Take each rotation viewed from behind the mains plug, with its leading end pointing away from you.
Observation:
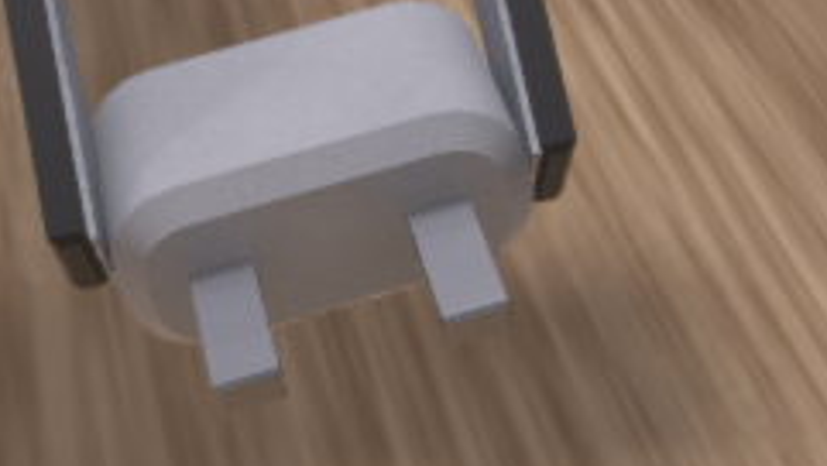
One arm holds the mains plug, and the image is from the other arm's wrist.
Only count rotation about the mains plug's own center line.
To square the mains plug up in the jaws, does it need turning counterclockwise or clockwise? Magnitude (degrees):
counterclockwise, 5°
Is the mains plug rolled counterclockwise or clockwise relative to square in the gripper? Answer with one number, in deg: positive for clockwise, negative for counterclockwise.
5
